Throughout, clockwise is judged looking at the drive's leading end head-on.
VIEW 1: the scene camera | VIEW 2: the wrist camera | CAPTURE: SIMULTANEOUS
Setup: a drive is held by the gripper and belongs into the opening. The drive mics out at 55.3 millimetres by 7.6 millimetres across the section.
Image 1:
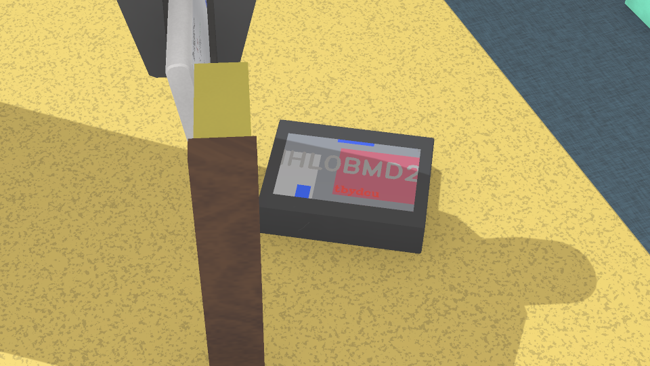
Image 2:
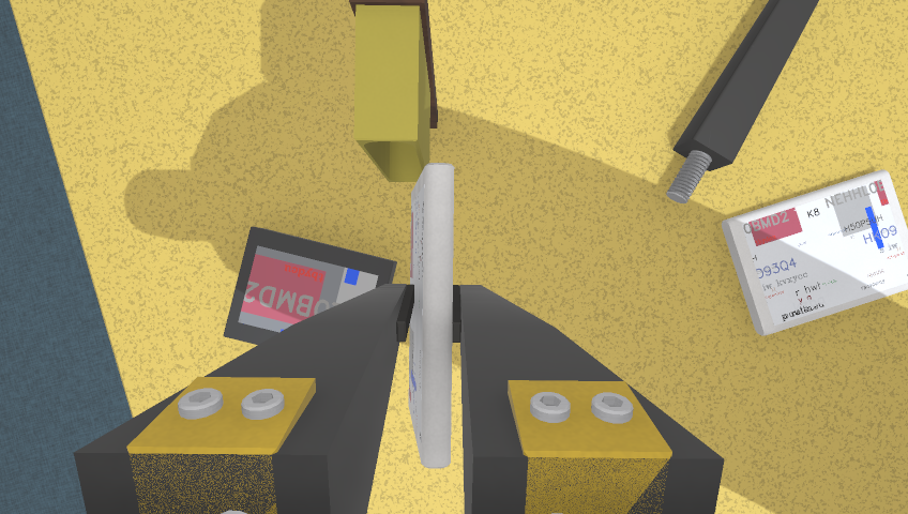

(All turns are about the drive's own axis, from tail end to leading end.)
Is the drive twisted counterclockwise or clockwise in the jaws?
counterclockwise
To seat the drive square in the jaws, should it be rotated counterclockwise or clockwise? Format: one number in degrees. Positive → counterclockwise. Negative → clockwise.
-9
